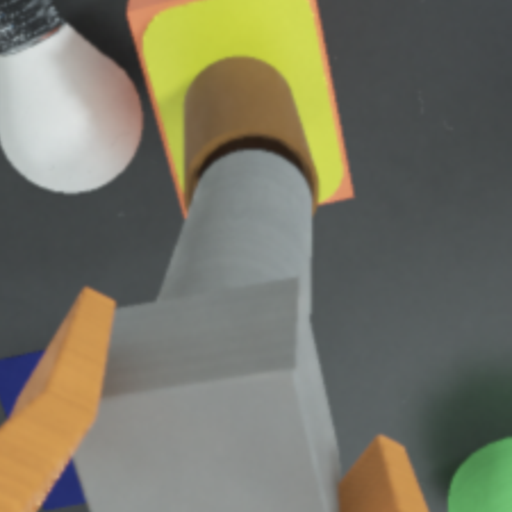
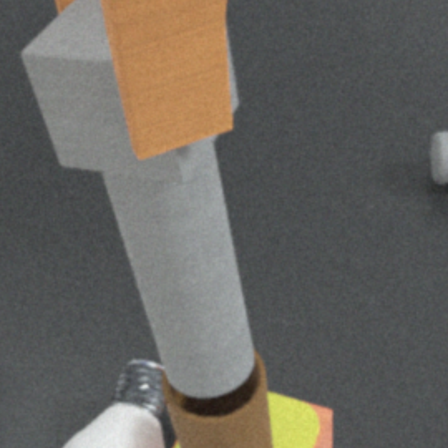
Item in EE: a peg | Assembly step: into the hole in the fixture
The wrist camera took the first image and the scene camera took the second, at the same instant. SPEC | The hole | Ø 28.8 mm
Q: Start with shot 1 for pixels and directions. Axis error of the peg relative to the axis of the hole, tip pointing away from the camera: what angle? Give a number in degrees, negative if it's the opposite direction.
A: 5.7
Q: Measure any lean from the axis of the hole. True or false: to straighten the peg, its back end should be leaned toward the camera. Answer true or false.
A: false
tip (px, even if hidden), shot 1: (252, 204)
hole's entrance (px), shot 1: (251, 192)
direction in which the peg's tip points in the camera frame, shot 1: [0.12, -0.39, 0.91]
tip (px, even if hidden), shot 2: (210, 365)
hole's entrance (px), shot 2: (213, 377)
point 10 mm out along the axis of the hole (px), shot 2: (209, 360)
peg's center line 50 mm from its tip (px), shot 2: (180, 247)
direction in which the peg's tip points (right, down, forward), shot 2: [0.10, 0.65, 0.75]
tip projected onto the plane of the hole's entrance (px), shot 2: (213, 377)
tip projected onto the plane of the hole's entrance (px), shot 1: (251, 192)
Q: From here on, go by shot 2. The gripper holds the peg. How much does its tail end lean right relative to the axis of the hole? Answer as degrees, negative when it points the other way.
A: -1.7
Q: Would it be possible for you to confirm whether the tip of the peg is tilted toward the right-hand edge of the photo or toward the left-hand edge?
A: It is tilted toward the right-hand edge.
